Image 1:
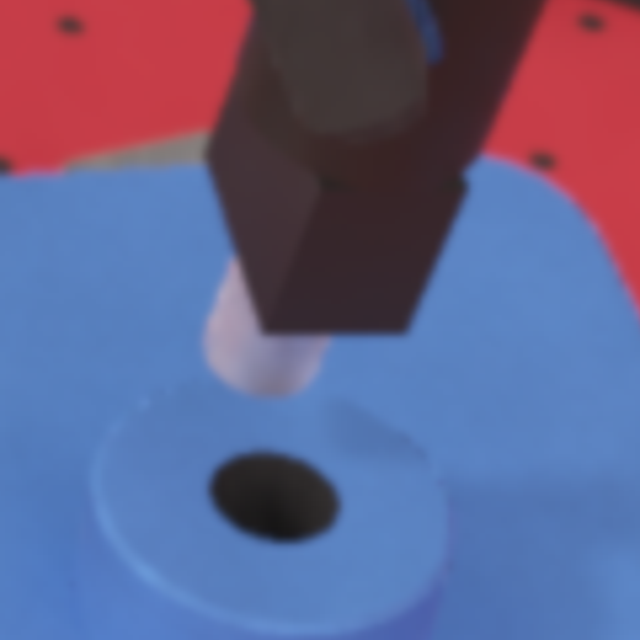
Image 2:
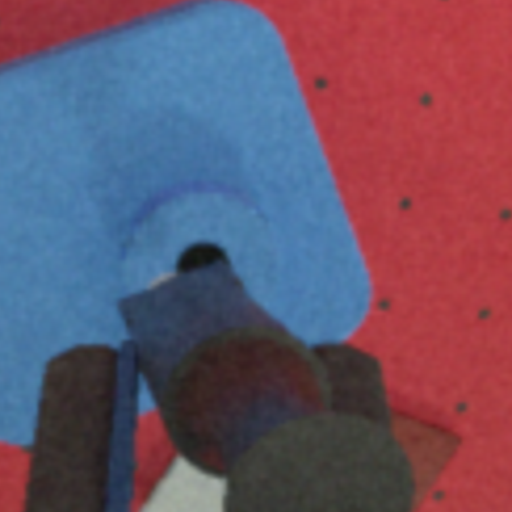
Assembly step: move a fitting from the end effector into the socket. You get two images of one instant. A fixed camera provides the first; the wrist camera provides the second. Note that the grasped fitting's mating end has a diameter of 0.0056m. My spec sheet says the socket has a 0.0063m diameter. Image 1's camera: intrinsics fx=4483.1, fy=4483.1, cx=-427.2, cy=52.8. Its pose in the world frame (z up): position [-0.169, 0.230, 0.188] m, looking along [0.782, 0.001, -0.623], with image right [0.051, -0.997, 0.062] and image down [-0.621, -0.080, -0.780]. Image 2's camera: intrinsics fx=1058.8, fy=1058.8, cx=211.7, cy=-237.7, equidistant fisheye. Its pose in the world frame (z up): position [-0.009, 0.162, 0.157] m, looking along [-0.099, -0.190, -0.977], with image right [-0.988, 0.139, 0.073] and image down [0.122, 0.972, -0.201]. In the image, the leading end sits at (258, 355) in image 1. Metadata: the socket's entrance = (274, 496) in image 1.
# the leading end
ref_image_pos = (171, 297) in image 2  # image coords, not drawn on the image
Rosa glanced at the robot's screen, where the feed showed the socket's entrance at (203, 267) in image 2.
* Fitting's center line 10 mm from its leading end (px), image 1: (314, 215)
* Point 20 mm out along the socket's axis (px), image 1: (345, 178)
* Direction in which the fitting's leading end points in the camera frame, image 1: [-0.15, 0.70, 0.70]
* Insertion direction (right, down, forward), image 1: [-0.06, 0.78, 0.62]
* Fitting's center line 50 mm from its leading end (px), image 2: (274, 441)
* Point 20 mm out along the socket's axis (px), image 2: (217, 323)
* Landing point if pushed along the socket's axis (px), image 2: (169, 283)
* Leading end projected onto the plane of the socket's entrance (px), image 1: (241, 437)
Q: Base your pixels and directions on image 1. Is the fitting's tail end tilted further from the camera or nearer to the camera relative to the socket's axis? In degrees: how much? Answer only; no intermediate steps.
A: Nearer, 5°
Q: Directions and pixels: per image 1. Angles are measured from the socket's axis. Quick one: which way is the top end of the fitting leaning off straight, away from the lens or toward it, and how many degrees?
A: Toward the lens, 5°
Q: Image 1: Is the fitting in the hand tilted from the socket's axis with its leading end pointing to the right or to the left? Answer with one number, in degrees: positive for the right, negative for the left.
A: -7
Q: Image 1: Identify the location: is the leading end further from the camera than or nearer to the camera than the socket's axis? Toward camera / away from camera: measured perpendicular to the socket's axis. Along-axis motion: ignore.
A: Further
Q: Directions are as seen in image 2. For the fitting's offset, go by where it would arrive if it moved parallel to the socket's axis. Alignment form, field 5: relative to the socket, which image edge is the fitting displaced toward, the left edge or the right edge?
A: Left edge
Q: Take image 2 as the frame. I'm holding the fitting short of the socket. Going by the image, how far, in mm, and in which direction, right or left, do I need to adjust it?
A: 4.0 mm, right
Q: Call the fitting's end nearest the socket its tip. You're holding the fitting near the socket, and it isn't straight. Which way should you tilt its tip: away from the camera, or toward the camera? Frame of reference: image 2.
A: toward
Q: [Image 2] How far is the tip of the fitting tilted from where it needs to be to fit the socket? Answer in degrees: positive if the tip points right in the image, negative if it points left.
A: -6°
